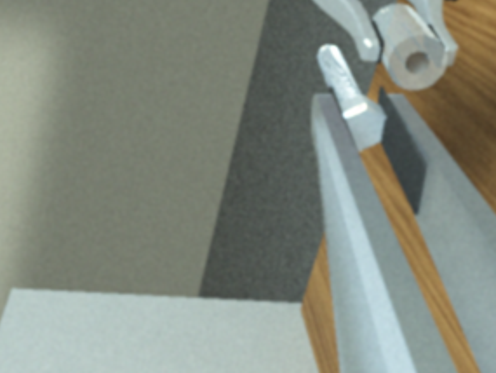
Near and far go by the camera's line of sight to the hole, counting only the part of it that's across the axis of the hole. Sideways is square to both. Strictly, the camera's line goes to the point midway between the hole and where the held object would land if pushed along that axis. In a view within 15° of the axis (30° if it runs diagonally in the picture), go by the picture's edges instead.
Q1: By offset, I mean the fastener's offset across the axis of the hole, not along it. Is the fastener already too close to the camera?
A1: Yes
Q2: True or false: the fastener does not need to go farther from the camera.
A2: False
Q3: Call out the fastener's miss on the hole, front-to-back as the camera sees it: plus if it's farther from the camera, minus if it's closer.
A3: -17.5 mm
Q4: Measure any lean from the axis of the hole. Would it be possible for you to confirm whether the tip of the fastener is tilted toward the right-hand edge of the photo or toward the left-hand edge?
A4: It is tilted toward the left-hand edge.
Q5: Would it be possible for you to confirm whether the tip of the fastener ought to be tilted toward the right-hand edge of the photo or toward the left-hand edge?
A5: It ought to be tilted toward the right-hand edge.
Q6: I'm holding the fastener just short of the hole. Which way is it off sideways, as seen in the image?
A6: Left.
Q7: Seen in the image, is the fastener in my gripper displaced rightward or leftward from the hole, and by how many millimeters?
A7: Leftward, 25.1 mm
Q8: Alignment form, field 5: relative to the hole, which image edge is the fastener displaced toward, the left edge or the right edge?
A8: Left edge
